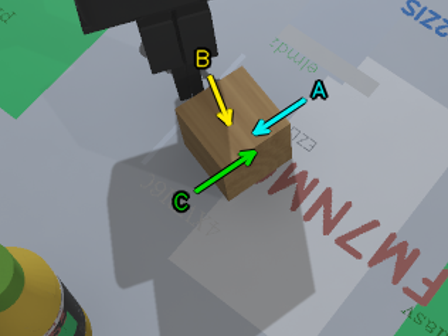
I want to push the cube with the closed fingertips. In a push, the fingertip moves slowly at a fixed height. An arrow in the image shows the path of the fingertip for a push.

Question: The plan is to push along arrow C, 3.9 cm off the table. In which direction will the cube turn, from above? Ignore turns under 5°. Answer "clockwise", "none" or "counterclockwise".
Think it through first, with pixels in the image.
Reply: The push goes from (196, 190) to (253, 152).
In the image, it goes mostly right.
The center of mass is at (235, 134). Projected to the push's height, it's at (233, 120).
The push's line passes below the center of mass.
Pushing right, below the center of mass, turns it counterclockwise.
Answer: counterclockwise
